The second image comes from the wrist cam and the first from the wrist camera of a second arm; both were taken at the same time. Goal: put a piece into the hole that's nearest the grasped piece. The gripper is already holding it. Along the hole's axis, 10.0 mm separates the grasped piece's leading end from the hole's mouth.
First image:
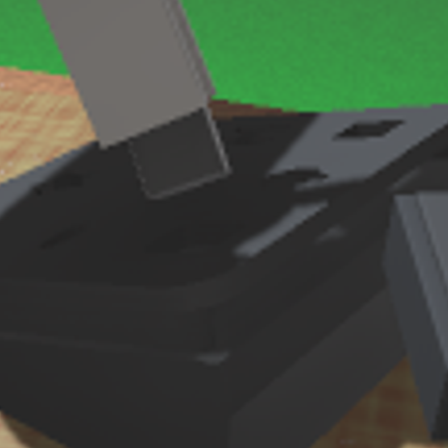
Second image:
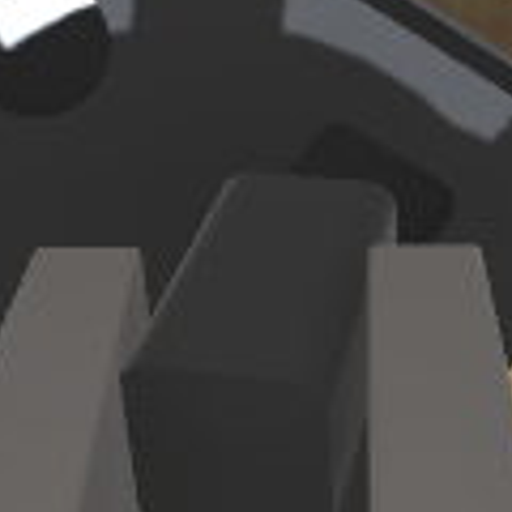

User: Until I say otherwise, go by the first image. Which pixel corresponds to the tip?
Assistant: (190, 185)
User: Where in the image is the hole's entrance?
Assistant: (194, 237)
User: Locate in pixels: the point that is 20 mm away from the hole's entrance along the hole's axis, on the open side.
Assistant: (174, 148)
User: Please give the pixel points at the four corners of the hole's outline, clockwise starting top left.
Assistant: (135, 251), (185, 222), (252, 222), (203, 254)
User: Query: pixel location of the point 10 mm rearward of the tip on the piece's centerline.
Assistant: (175, 142)
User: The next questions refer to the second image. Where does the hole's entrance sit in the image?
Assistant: (352, 222)
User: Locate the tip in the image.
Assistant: (310, 253)
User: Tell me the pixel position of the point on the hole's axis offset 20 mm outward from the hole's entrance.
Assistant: (377, 300)
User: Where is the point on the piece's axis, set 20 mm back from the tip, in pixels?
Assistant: (262, 368)
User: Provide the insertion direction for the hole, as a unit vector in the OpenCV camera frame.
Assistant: [-0.12, -0.48, 0.87]
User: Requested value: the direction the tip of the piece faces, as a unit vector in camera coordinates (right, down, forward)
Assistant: [0.19, -0.60, 0.78]
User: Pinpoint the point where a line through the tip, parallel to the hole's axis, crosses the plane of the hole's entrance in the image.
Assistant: (302, 216)
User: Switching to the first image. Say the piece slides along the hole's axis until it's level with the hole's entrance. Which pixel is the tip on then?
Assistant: (199, 228)
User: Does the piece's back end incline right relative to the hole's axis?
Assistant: No
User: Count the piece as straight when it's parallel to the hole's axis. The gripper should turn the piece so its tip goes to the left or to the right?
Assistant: So the tip goes to the left.
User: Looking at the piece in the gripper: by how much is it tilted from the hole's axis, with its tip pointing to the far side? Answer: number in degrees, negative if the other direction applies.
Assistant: -19
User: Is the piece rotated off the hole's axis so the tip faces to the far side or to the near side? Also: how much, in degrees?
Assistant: Near side, 19 degrees
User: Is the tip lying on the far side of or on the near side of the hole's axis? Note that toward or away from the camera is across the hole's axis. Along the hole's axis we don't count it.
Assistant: Far side
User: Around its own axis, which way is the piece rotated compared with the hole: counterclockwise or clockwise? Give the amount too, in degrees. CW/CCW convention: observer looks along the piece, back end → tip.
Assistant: Counterclockwise, 34 degrees
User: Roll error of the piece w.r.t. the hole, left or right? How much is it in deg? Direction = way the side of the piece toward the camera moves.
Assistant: Right, 34 degrees
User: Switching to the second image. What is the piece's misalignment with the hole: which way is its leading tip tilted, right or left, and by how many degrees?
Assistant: Right, 19 degrees
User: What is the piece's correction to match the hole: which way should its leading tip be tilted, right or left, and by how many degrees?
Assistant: Left, 19 degrees
